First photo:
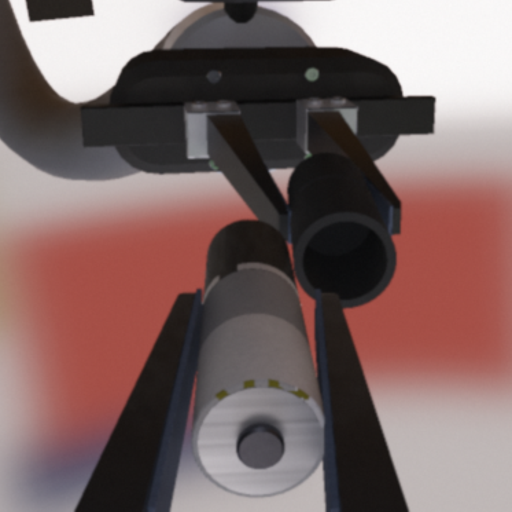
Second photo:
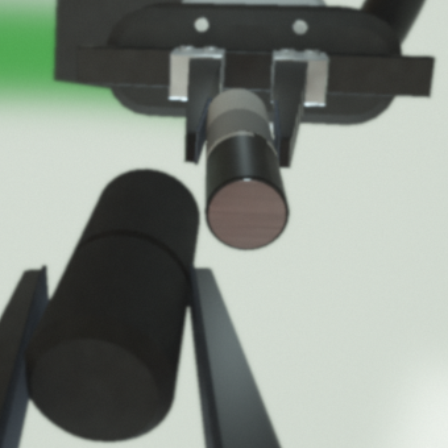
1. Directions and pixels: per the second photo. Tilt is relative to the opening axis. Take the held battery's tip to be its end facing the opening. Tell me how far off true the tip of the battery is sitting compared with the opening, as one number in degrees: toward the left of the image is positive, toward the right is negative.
-3.0°
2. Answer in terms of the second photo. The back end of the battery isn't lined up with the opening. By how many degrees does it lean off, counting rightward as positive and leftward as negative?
-3.0°
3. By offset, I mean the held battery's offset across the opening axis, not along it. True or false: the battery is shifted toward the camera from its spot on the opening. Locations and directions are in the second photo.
True
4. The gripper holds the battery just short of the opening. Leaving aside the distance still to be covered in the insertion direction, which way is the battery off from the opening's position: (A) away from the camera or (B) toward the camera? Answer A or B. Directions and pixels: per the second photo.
B
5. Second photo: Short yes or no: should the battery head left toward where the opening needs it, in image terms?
Yes
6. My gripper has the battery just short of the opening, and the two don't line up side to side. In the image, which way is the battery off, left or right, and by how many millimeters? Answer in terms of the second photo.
Right, 17 mm
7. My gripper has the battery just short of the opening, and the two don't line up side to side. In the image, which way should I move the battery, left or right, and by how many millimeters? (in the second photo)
Left, 17 mm
